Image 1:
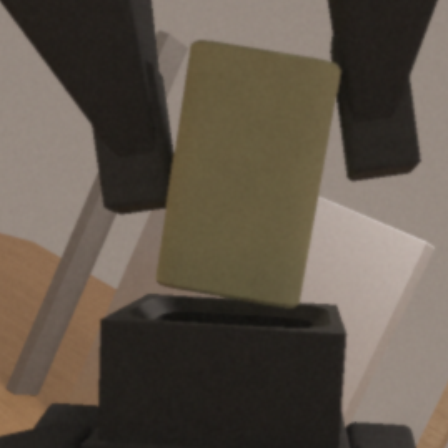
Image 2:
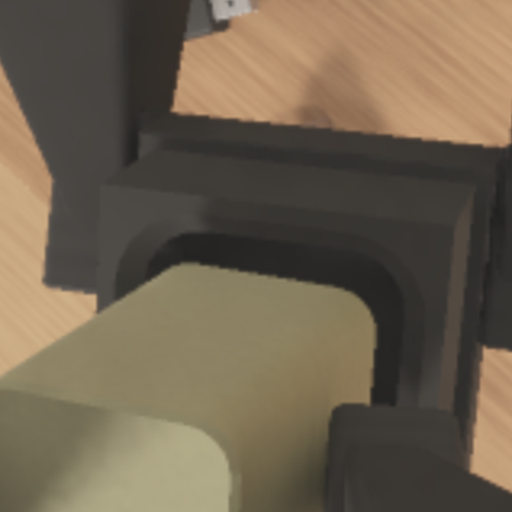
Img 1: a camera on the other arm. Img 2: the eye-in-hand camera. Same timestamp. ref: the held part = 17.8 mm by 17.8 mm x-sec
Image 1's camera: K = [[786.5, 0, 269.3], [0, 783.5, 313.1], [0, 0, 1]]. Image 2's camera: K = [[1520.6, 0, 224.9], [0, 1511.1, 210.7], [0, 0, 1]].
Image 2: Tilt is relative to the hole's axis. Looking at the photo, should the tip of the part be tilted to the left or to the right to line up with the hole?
To the left.
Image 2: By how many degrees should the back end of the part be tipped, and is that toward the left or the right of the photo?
6°, toward the right.
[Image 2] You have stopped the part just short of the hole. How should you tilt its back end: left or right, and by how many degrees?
Right, 6°
